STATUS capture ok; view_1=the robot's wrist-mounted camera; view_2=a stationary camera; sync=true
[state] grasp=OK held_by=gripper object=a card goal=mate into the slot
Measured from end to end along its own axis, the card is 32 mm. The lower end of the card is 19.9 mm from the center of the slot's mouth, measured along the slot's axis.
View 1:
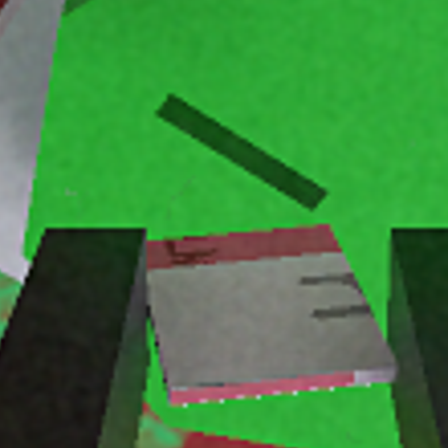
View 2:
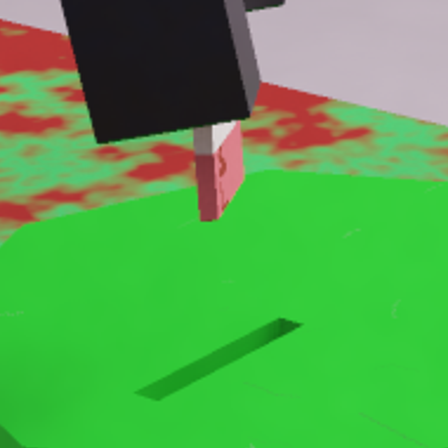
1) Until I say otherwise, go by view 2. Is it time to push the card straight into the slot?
Not yet. Swing the card's rear end 11° to the near side, pivoting on its leading end. Twist it 35° clockwise, as seen from its rear end. Shift the card 1.4 mm left and 1.2 mm to the far side. Then slide it straight in.
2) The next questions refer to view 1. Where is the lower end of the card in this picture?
[233, 239]
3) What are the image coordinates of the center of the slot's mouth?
[243, 153]
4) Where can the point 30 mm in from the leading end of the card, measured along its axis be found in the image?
[281, 375]
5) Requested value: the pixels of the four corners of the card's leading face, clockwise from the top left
[134, 240], [329, 223], [328, 238], [135, 256]
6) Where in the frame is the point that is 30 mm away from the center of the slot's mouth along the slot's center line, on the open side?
[239, 272]
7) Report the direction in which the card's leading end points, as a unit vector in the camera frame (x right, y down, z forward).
[-0.19, -0.46, 0.87]
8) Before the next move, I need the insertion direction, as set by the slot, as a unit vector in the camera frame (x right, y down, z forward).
[0.00, -0.50, 0.87]
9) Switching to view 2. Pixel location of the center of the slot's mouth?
[220, 358]
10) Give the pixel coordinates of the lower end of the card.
[222, 200]
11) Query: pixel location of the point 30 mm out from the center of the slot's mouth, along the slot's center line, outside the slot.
[205, 112]
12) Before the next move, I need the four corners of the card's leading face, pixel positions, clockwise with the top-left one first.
[226, 181], [244, 180], [218, 221], [199, 221]
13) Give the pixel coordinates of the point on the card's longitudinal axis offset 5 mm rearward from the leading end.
[219, 156]
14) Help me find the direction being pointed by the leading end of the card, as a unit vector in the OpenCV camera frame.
[0.07, 0.96, 0.28]
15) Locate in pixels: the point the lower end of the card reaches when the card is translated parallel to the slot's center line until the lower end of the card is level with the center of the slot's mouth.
[232, 361]
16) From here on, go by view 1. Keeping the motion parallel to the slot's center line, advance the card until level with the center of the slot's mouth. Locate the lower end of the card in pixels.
[235, 163]
